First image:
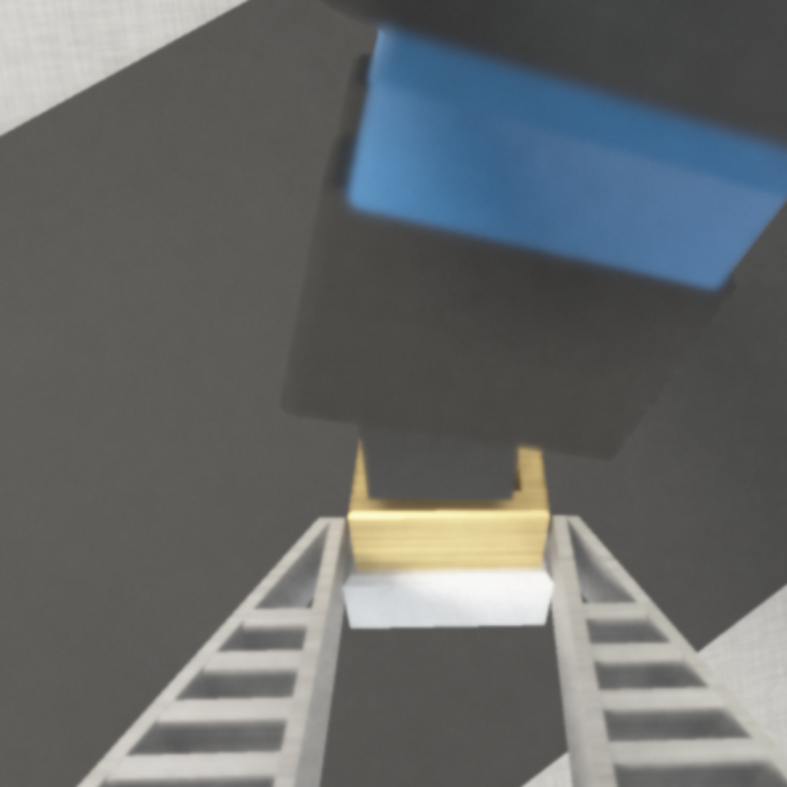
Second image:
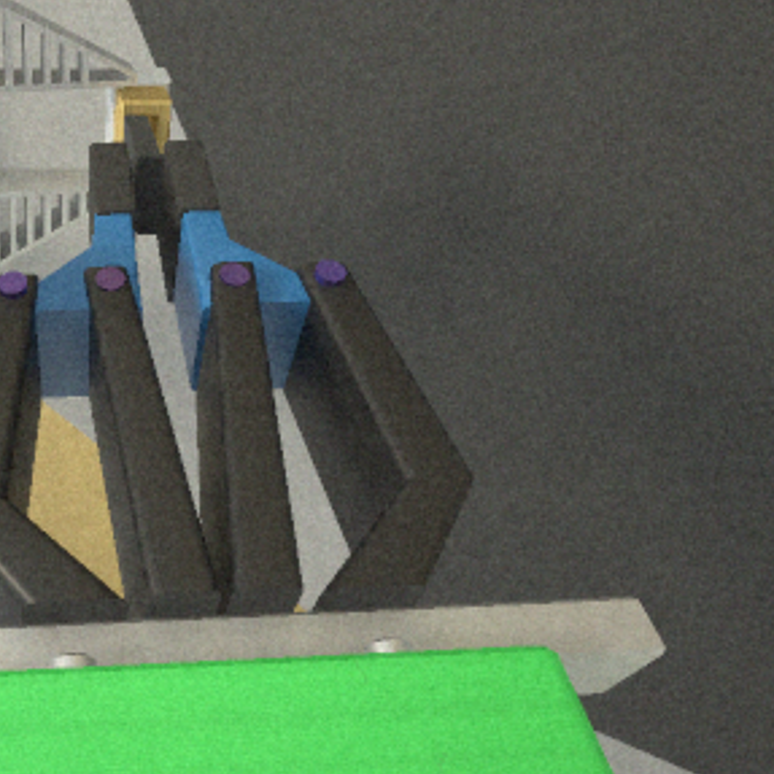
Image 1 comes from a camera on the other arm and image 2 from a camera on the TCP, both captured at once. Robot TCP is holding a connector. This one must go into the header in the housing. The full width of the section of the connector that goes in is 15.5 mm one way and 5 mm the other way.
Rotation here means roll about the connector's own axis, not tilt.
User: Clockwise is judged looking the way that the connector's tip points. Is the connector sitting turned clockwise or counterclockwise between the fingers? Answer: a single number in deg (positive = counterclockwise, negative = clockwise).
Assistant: -3
